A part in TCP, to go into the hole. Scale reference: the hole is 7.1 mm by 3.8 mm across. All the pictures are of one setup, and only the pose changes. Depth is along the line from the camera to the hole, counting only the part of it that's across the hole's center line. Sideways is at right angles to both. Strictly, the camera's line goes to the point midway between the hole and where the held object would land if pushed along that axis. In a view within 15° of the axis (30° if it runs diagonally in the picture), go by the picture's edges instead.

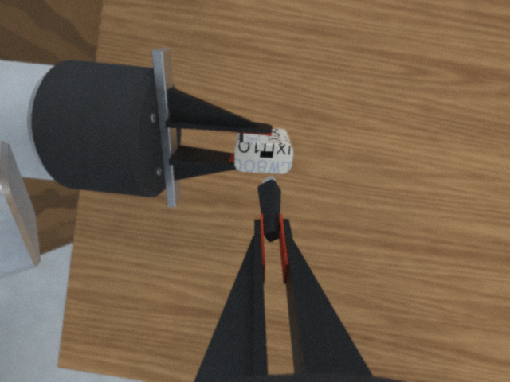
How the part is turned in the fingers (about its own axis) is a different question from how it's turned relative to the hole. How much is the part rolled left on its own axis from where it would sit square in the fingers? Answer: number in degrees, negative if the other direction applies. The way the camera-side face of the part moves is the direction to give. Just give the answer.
31
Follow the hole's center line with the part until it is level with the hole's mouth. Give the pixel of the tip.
(266, 160)
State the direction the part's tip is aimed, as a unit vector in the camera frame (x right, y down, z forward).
[0.02, -0.54, 0.84]

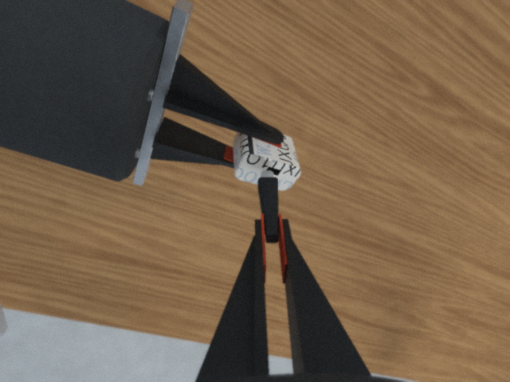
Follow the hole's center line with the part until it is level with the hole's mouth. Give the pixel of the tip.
(266, 169)
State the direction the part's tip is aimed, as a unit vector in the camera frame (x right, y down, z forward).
[-0.02, -0.64, 0.77]

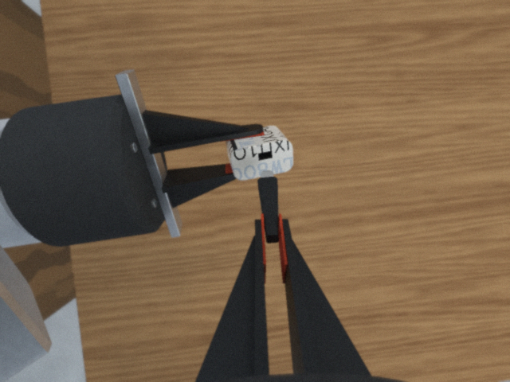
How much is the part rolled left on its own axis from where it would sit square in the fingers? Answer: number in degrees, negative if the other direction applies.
5
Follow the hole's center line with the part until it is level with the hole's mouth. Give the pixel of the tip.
(262, 163)
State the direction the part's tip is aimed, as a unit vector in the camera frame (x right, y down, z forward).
[-0.02, -0.64, 0.77]

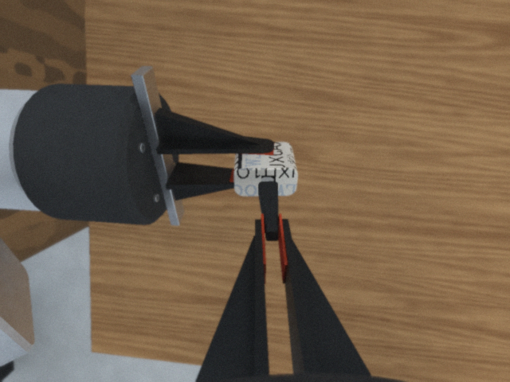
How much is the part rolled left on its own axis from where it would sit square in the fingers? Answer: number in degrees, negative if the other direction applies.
0
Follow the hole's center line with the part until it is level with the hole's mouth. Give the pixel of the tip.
(266, 177)
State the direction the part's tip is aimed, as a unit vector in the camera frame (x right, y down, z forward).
[-0.01, -0.54, 0.84]

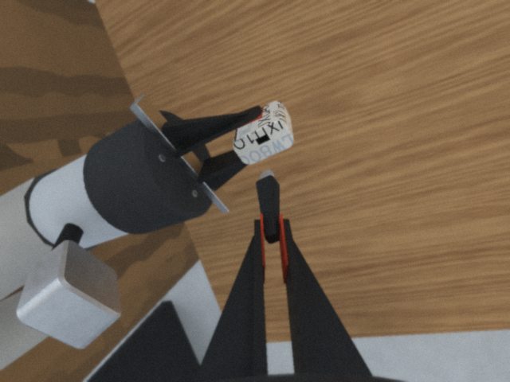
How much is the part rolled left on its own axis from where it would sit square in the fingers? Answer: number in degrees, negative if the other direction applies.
31
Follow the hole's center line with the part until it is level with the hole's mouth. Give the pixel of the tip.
(266, 145)
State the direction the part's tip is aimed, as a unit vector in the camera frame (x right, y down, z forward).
[-0.02, -0.64, 0.77]

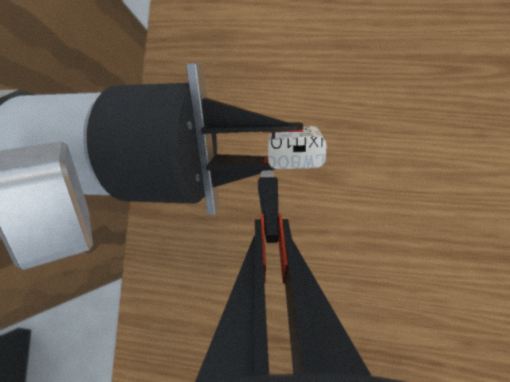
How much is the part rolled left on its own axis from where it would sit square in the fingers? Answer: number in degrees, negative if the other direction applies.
0
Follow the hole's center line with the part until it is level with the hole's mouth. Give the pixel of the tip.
(267, 155)
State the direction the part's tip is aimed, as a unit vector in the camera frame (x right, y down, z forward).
[-0.02, -0.64, 0.77]

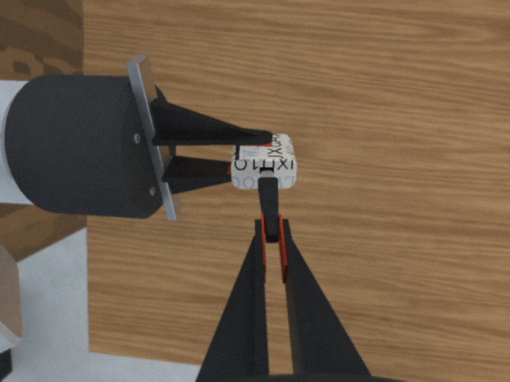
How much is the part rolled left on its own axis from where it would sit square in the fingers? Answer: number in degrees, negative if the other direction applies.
0
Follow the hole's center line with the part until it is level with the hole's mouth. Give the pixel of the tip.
(266, 170)
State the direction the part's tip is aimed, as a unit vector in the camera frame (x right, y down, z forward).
[-0.02, -0.64, 0.77]

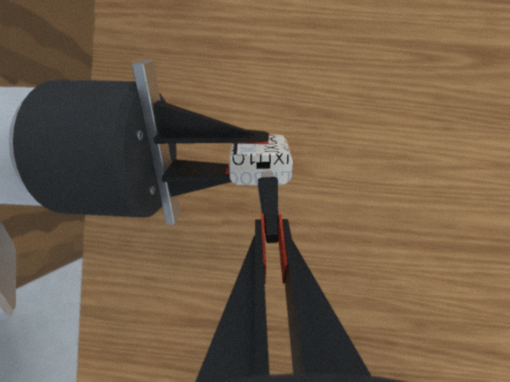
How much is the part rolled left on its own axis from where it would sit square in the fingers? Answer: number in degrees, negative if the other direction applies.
3
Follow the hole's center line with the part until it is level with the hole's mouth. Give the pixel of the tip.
(266, 165)
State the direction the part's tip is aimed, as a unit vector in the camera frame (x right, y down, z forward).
[-0.02, -0.64, 0.77]
